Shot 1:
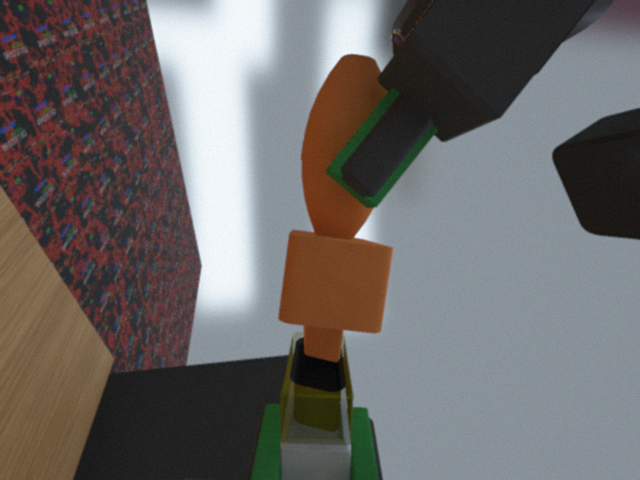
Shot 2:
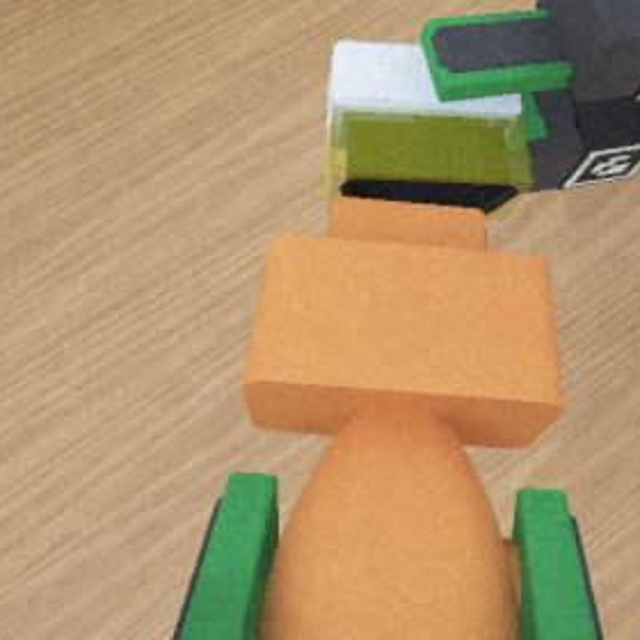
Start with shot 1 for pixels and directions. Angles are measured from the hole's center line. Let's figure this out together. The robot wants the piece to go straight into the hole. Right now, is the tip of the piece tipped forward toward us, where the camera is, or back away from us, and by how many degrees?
Forward toward us, 6 degrees.
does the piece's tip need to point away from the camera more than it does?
yes
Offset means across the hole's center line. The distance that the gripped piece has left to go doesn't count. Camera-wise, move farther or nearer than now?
Nearer
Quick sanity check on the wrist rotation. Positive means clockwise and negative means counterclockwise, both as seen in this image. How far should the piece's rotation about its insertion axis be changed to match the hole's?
4°
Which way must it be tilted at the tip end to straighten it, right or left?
right
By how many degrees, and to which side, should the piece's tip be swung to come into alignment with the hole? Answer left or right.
6 degrees, right
